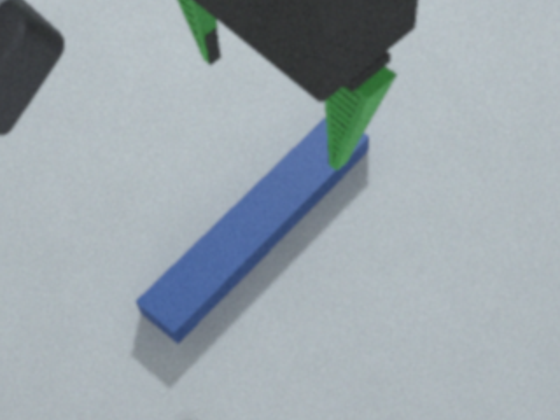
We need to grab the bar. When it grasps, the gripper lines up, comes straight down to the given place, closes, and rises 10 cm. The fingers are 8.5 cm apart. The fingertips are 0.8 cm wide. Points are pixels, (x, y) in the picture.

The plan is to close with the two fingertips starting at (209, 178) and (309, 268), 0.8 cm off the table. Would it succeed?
Yes.
